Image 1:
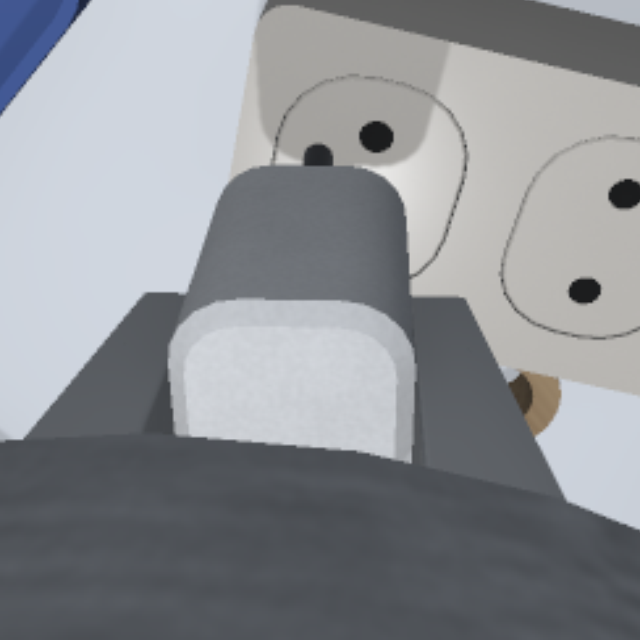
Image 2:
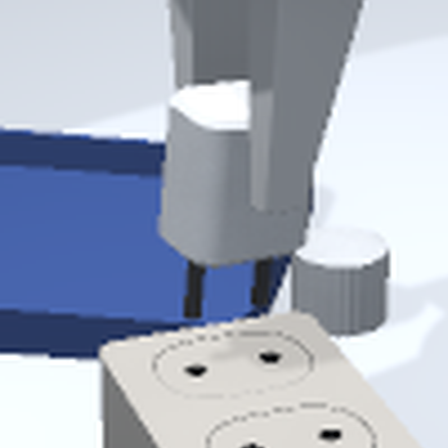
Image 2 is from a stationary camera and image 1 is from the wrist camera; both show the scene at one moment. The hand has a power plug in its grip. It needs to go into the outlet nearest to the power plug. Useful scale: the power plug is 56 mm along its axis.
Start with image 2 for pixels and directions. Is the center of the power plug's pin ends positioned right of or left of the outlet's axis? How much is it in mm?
1.8 mm left
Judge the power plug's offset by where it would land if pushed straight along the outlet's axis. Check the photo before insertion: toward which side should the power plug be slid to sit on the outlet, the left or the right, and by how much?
The right, 1.8 mm
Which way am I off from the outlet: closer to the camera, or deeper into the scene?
Deeper into the scene.
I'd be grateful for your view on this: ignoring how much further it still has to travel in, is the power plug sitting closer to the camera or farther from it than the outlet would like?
farther
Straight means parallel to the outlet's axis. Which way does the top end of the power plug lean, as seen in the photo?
Right
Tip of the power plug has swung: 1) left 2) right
1
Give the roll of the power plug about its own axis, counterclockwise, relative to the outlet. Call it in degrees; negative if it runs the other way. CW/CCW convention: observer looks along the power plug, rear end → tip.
12
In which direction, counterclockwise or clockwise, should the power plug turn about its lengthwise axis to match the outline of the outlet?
clockwise
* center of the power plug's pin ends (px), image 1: [319, 215]
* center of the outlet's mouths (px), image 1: [363, 189]
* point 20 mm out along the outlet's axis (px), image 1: [355, 254]
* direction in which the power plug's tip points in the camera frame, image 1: [0.03, -0.48, 0.88]
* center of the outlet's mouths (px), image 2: [233, 364]
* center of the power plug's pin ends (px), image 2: [225, 311]
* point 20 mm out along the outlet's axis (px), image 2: [233, 291]
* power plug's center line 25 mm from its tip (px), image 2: [234, 219]
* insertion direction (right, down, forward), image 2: [-0.07, 0.91, 0.41]
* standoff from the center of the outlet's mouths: 11.5 mm
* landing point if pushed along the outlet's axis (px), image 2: [226, 352]
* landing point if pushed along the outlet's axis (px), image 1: [325, 179]
